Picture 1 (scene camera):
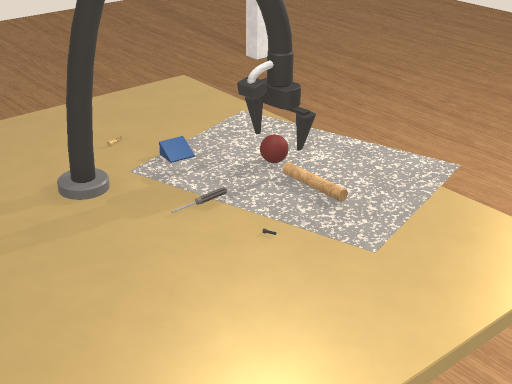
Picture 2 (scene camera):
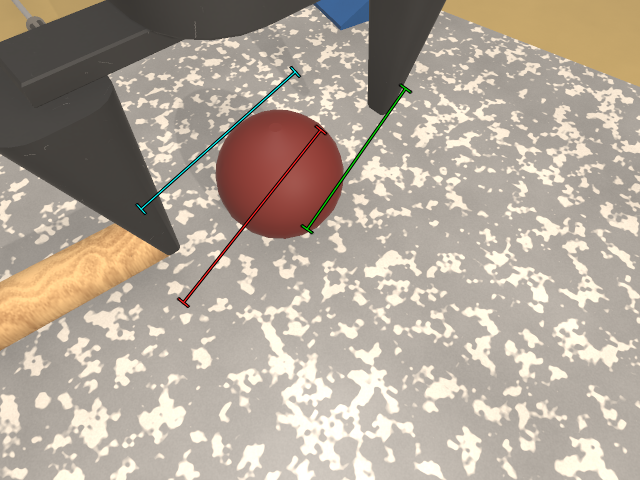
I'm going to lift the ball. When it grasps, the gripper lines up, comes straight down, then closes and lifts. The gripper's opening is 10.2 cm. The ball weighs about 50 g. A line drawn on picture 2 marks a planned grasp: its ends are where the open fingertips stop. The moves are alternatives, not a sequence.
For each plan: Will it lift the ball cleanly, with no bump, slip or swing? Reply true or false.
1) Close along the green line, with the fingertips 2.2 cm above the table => false
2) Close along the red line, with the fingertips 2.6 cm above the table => true
